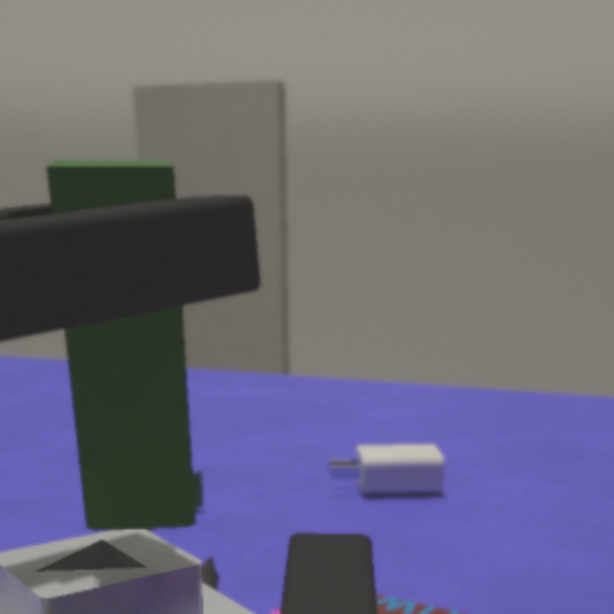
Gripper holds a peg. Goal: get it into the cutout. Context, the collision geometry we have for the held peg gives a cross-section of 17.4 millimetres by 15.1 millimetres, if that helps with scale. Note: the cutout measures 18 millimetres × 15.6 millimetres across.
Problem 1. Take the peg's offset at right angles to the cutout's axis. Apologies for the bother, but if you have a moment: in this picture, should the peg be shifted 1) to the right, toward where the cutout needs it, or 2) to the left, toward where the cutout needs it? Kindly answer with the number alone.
2
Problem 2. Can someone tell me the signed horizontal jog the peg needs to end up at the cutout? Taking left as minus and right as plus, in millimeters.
-8.3 mm
